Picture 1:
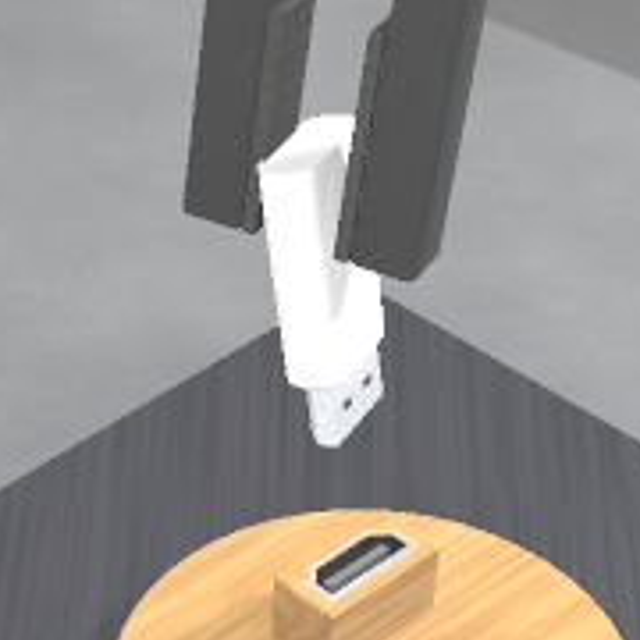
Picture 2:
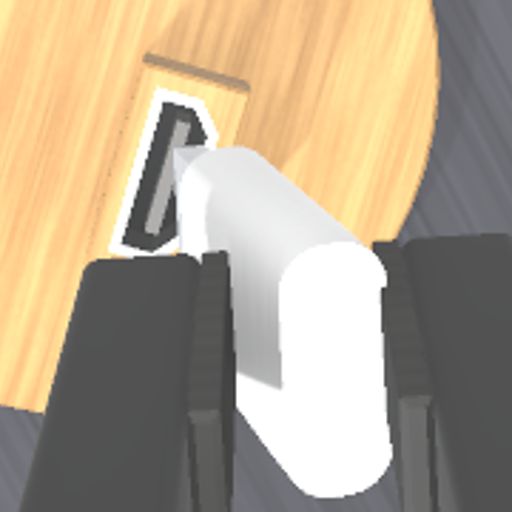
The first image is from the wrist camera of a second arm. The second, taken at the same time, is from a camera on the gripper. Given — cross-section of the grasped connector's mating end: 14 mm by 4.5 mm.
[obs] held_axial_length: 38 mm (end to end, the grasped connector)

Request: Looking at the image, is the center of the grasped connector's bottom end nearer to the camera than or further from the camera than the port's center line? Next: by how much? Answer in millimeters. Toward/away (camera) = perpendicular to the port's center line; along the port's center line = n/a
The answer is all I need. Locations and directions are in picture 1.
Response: further, 1.8 mm
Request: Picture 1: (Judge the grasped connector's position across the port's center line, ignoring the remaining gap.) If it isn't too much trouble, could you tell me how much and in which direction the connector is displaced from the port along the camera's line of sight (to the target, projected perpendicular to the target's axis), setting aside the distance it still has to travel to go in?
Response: 1.8 mm away from the camera
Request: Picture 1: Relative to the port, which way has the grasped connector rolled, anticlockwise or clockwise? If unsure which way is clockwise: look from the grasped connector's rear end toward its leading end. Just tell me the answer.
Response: anticlockwise
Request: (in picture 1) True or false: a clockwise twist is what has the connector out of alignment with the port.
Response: False
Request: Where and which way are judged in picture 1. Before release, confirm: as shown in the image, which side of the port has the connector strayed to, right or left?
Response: Left
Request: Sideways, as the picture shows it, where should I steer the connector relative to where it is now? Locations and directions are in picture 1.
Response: Further right
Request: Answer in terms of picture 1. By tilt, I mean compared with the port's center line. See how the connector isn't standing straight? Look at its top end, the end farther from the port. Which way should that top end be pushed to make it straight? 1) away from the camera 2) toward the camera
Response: 2
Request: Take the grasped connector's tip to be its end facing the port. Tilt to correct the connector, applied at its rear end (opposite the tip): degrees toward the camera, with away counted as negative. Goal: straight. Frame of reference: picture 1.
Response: 10°
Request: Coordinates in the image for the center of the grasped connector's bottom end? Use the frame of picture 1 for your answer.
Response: (344, 420)
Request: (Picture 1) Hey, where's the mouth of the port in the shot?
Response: (356, 560)
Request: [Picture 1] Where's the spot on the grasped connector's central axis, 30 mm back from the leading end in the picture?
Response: (317, 207)
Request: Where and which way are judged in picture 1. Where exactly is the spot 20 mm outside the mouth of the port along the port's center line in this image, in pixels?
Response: (364, 447)
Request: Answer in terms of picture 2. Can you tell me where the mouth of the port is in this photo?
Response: (167, 179)
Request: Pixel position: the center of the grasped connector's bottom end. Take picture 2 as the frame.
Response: (202, 225)
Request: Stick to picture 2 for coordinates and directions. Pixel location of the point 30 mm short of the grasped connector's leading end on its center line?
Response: (301, 333)
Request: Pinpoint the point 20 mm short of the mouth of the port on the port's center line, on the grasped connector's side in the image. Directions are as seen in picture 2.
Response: (165, 214)
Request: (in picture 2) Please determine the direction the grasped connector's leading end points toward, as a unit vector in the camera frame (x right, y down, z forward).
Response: [-0.31, -0.14, 0.94]
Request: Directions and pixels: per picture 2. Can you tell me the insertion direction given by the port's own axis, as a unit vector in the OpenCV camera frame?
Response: [-0.09, -0.05, 0.99]
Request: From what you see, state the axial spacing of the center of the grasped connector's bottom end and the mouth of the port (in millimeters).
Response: 23.0 mm
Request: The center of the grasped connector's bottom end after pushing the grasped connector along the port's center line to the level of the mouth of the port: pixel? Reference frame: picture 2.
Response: (200, 183)
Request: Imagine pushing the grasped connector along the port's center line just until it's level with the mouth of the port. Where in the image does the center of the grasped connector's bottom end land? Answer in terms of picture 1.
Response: (337, 551)
